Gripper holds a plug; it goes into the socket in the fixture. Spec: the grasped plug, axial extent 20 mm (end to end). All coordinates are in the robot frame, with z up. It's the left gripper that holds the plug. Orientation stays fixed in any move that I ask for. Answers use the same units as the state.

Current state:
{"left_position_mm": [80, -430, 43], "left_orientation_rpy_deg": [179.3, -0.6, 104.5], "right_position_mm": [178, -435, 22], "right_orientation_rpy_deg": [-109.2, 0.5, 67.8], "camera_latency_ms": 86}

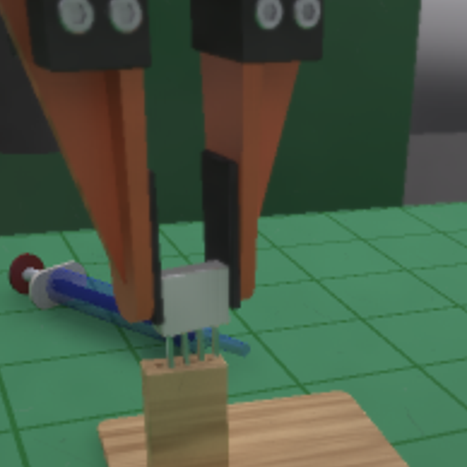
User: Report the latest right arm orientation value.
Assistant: [-109.2, 0.5, 67.8]
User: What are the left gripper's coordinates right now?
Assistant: [80, -430, 43]
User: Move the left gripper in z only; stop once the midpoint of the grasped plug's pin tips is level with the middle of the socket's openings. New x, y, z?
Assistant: [80, -430, 42]
